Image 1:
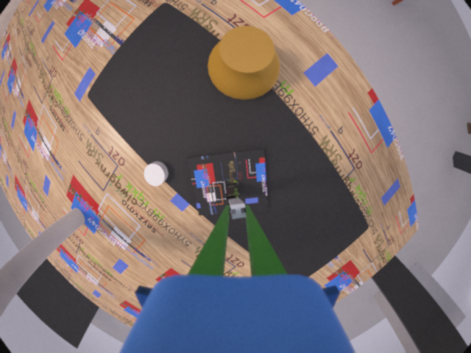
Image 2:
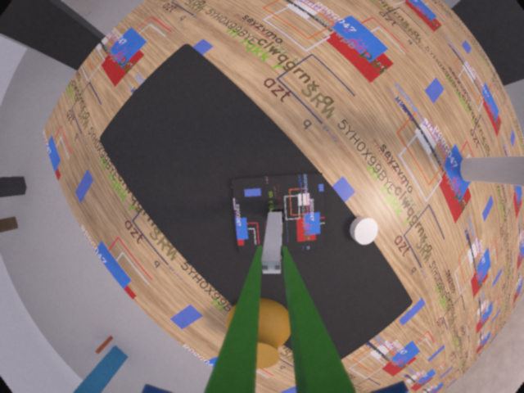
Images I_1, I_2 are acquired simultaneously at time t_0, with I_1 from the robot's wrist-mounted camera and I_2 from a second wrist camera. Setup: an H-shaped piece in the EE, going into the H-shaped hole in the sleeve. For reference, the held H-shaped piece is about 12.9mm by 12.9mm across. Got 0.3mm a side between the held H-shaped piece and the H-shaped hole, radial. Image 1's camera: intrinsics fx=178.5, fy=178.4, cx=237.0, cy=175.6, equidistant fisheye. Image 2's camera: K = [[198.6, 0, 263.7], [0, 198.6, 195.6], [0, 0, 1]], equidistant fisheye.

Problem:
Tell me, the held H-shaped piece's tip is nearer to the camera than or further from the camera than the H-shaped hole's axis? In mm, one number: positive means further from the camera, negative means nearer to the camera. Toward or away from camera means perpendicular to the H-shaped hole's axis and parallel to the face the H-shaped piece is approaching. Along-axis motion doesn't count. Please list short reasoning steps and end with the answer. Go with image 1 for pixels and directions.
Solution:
Tip at (234, 203), H-shaped hole at (232, 200)
Gap along the axis ≈ 9.6 mm
Pushed straight in, it lands at (234, 200)
Its miss has a component of 0.2 px nearer to the camera
Scale that way ≈ 0.67 px/mm
Offset = 0.2 / 0.67 = 0.3 mm
Final answer: -0.3
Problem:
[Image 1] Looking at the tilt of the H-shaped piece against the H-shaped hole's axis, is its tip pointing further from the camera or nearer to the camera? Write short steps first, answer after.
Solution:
If it were straight, the H-shaped piece would be seen about 26° from end-on
It's seen about 6° from end-on
Its back end leans 26 - 6 = 20° nearer to the camera, so its tip points further from the camera
Final answer: Further
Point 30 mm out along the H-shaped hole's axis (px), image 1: (231, 211)
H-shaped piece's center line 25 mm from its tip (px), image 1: (235, 205)
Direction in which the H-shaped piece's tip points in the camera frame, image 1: [-0.07, 0.05, 1.00]
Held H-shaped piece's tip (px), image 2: (275, 217)
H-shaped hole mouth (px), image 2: (278, 215)
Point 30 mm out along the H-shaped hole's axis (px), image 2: (279, 221)
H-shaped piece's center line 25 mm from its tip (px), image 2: (274, 231)
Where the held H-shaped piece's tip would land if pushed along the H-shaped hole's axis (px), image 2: (275, 215)
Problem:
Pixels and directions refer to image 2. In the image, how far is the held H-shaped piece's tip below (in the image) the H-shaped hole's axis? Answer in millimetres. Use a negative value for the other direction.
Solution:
+0.2
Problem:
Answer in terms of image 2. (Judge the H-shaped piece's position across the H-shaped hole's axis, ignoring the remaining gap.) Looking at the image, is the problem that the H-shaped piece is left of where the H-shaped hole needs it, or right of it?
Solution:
It's left of it.
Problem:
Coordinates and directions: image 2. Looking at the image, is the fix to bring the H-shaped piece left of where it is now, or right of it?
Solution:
The fix is to bring it right.
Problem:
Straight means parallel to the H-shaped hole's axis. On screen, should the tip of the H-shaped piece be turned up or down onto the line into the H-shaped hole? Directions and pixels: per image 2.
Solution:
down
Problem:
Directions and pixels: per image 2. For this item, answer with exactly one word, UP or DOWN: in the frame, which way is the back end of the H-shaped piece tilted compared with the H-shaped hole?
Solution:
DOWN
